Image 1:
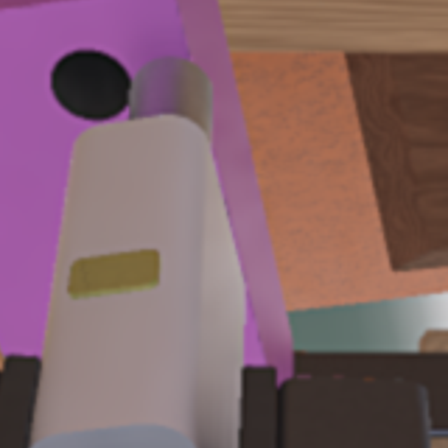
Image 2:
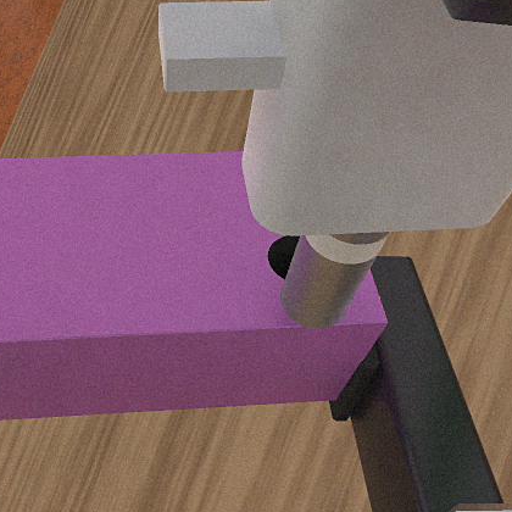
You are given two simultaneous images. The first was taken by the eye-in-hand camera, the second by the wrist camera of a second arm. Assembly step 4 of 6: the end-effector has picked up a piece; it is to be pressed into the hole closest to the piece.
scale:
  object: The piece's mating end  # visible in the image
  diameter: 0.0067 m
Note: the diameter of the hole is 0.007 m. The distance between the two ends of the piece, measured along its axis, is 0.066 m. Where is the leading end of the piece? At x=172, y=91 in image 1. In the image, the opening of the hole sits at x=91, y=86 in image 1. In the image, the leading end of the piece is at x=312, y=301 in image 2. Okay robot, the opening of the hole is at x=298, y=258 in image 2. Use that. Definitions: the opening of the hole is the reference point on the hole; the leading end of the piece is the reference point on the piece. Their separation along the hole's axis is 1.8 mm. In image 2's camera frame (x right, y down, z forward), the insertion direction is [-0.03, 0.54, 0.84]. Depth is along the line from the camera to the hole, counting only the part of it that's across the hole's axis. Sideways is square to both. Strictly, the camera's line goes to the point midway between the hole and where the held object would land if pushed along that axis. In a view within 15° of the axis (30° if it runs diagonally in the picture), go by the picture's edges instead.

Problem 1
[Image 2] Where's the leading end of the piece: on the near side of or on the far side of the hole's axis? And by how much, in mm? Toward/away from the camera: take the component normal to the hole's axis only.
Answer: near side, 6 mm

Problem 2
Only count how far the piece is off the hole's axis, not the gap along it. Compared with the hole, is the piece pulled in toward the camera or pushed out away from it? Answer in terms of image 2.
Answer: Pulled in

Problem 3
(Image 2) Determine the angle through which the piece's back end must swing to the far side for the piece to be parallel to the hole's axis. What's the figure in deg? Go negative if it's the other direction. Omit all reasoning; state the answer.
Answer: +1
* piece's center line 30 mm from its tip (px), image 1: x=153, y=351
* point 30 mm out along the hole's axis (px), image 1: x=46, y=339
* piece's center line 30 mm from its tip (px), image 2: x=440, y=15
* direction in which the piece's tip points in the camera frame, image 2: [-0.02, 0.52, 0.86]
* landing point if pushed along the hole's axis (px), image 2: x=308, y=311
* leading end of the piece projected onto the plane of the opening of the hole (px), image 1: x=173, y=78
